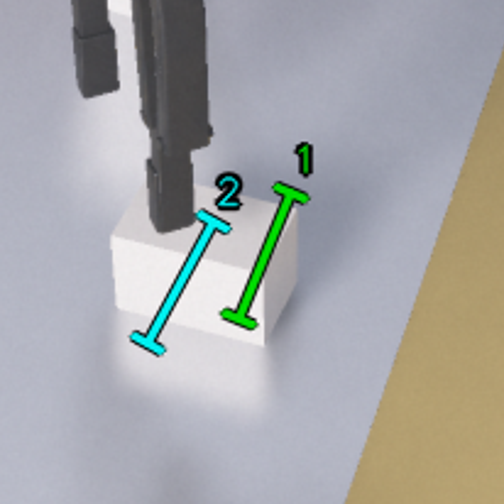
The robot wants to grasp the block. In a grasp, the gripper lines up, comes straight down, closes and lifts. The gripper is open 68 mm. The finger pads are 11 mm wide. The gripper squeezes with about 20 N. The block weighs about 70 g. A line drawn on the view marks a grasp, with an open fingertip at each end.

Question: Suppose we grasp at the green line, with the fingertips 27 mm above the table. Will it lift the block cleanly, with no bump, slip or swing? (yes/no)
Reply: yes
